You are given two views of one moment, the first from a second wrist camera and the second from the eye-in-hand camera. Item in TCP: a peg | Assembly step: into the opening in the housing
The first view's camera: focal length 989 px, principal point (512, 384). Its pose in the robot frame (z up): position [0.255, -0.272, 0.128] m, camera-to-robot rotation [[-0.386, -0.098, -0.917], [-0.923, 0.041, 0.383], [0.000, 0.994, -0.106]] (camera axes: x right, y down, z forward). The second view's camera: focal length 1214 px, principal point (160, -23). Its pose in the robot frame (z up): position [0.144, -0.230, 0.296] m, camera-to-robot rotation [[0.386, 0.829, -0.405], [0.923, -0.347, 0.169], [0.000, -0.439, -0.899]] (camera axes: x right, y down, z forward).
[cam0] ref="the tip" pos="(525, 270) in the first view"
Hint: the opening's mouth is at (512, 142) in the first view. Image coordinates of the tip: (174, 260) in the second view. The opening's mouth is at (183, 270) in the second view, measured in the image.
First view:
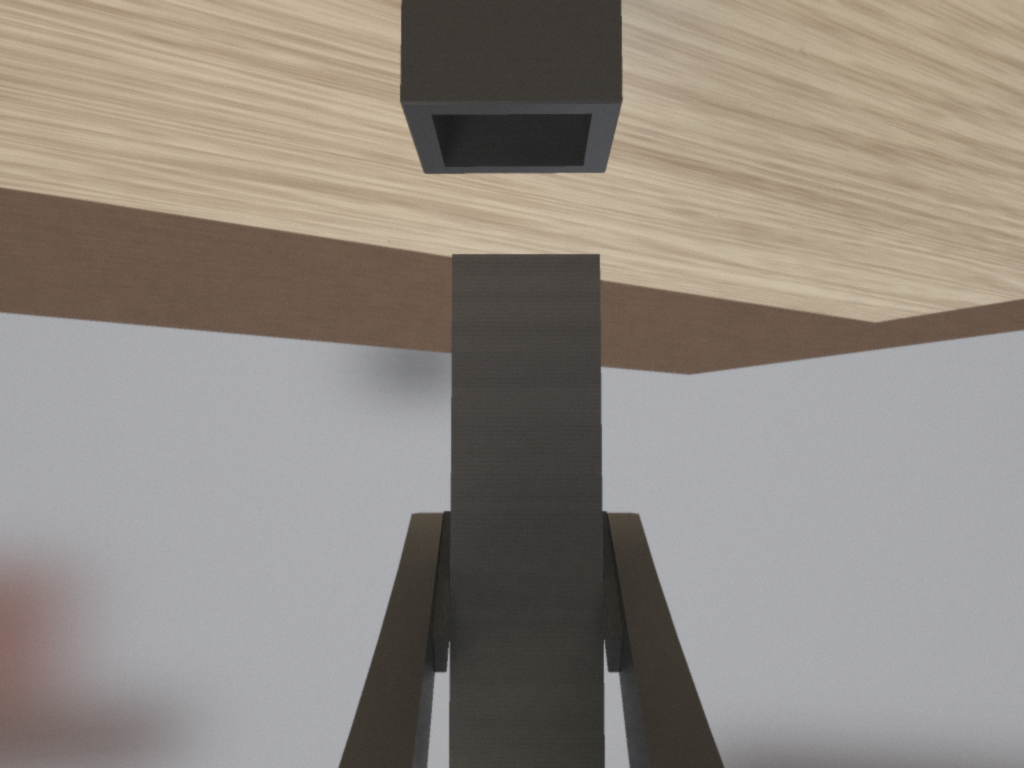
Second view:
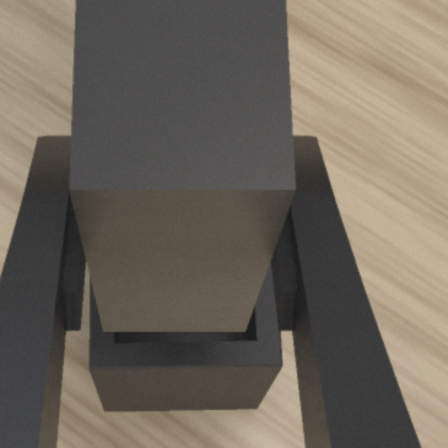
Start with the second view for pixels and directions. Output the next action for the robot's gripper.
Shift the peg 2 mm right and 4 mm up in the image. Then slide it straight in.
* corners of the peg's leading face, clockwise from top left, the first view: (452, 254), (600, 254), (588, 284), (459, 284)
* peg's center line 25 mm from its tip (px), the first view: (525, 417)
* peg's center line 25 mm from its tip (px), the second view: (175, 223)
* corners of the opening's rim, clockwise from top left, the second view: (113, 203), (249, 201), (256, 340), (113, 343)
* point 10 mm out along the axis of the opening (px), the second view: (184, 258)
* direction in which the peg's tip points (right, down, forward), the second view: [0.00, 0.44, 0.90]
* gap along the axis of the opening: 24 mm
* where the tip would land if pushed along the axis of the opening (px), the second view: (172, 290)
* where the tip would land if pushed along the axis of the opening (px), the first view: (524, 134)
